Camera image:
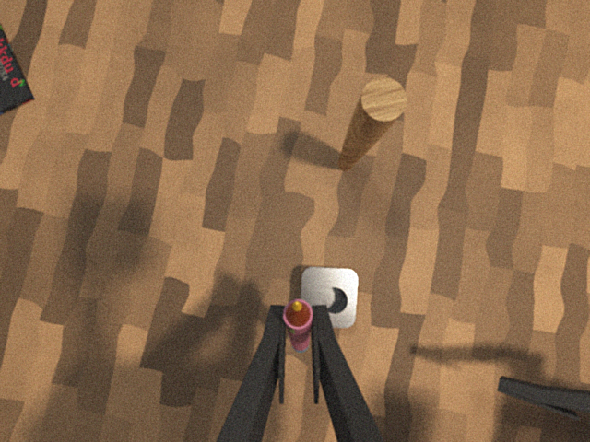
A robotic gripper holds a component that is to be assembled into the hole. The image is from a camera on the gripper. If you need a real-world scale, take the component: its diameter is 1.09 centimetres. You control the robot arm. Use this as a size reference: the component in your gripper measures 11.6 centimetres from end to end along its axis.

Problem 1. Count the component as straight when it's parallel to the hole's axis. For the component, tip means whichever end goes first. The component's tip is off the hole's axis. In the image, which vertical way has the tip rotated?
Down
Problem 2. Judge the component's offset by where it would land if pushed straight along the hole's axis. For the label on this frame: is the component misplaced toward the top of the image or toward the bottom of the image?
Bottom
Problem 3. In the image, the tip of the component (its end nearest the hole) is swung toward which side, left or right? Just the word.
right
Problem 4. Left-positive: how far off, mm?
22.8 mm
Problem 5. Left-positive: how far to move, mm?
-22.8 mm
